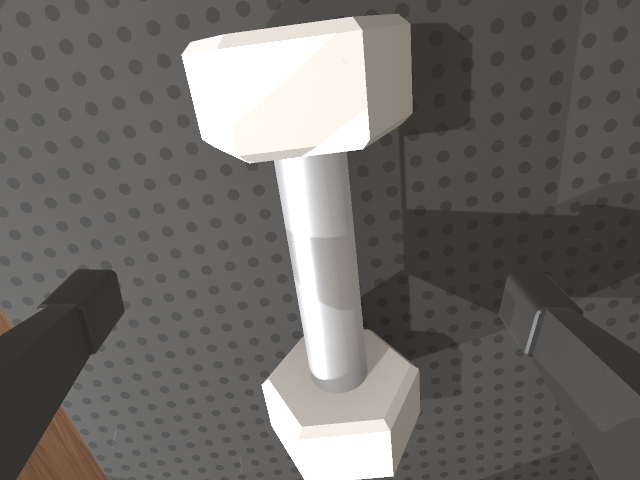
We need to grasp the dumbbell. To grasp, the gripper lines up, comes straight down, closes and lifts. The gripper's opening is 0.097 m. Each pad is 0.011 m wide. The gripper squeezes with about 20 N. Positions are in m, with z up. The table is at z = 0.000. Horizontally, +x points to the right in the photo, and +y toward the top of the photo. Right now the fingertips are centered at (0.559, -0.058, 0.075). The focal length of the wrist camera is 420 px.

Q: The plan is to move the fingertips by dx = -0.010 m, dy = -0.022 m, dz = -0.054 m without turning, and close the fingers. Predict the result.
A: It's held firmly, and lifts cleanly.

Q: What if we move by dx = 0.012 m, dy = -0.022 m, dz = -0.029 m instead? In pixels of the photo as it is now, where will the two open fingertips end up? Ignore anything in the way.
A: (204, 299) and (489, 302)

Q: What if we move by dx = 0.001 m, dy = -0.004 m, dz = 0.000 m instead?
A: (129, 305) and (503, 308)

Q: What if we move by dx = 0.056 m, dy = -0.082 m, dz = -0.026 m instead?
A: (333, 431) and (577, 431)

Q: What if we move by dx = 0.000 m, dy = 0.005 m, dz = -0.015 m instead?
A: (139, 249) and (484, 252)
